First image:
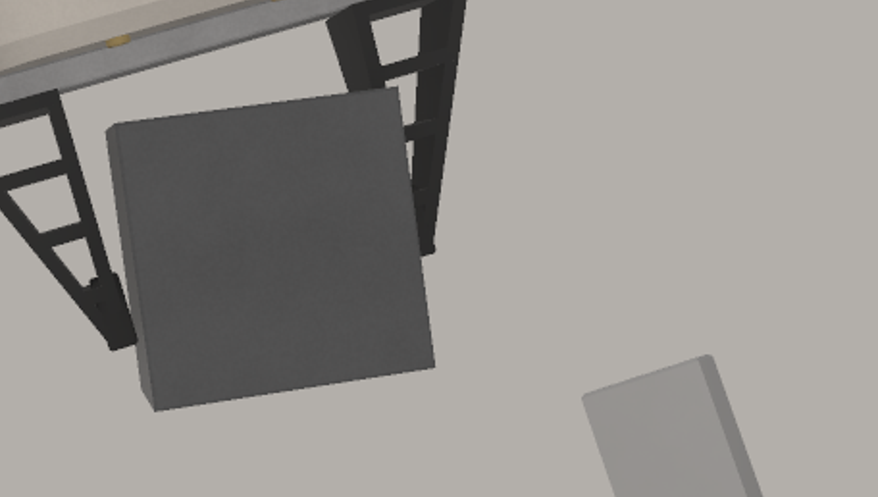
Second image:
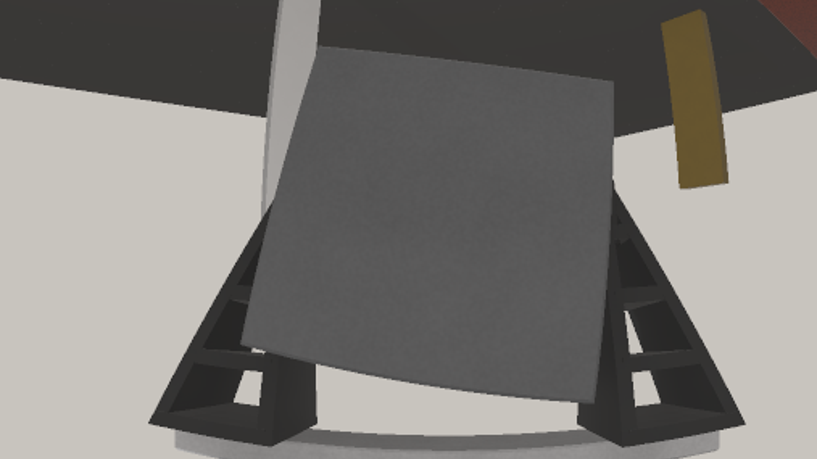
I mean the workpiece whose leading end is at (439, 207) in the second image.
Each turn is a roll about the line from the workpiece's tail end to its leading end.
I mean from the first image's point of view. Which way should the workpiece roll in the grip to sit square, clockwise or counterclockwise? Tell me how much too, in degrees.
counterclockwise, 9°
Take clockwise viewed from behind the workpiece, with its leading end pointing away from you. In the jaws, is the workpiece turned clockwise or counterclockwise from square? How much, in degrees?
counterclockwise, 9°
